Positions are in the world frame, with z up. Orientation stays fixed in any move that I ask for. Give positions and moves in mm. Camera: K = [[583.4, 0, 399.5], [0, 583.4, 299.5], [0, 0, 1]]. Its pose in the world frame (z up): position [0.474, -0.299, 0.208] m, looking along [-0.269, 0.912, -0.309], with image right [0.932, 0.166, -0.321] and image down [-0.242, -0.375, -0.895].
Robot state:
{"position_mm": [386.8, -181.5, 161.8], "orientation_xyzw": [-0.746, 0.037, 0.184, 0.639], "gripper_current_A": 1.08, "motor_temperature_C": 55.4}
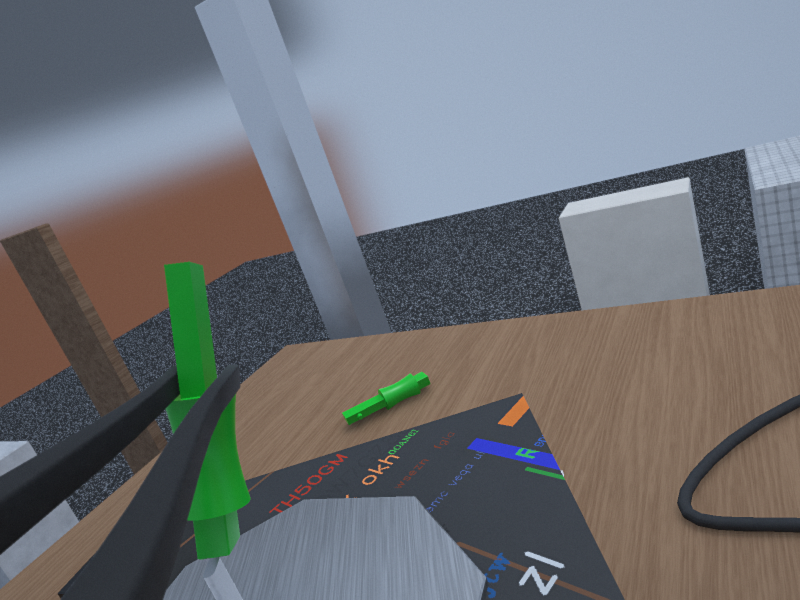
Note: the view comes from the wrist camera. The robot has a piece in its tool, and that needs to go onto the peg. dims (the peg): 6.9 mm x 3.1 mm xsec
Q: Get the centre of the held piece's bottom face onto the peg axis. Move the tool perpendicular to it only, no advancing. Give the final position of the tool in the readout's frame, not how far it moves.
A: [384.7, -184.4, 161.8]

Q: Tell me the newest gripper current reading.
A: 1.08 A

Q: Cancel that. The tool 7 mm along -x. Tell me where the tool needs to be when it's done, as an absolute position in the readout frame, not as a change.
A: [379.8, -181.5, 161.8]
